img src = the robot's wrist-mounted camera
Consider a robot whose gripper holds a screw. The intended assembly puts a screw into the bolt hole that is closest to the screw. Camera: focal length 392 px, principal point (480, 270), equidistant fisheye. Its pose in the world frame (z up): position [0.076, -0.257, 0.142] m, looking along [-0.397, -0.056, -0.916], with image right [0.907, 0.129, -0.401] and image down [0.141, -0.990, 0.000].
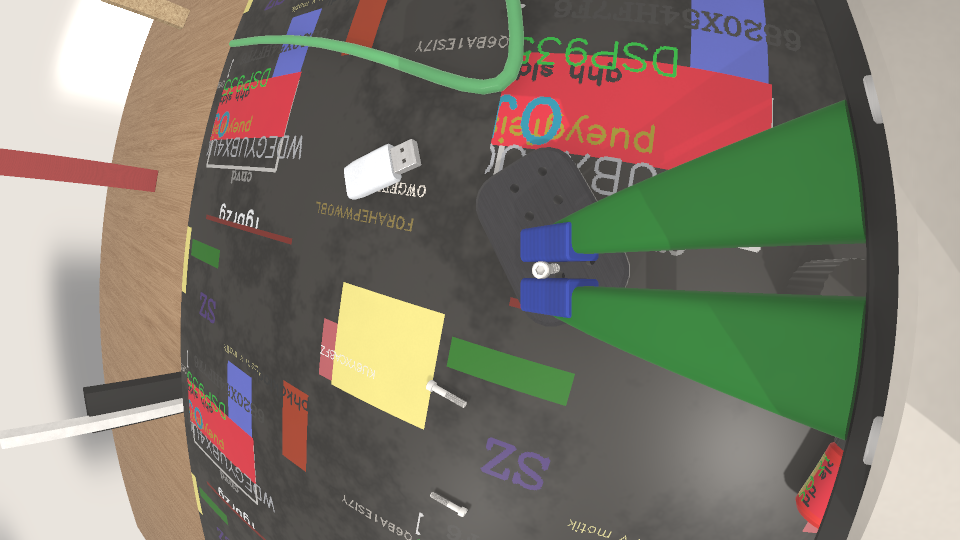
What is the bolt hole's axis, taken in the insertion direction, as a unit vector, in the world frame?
[0.00, 0.00, -1.00]
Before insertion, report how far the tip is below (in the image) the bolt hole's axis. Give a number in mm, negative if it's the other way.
-2.6
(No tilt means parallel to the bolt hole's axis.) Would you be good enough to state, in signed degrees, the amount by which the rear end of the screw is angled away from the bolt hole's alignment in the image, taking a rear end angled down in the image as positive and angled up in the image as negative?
+2°
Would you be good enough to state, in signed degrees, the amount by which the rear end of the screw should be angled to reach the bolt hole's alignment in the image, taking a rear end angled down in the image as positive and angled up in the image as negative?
-2°
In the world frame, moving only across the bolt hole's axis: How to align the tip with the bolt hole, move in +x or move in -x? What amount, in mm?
0.0 mm
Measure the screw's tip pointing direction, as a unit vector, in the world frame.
[-0.01, 0.03, -1.00]
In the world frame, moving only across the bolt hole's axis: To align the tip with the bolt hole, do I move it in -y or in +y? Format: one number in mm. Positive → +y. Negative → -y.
-2.6
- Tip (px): (555, 268)
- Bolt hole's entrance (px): (560, 276)
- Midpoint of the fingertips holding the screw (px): (535, 270)
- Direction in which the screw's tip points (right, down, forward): [0.40, -0.03, 0.92]
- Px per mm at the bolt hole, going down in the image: 3.1
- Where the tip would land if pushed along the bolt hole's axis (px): (561, 268)
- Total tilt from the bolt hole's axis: 2 degrees
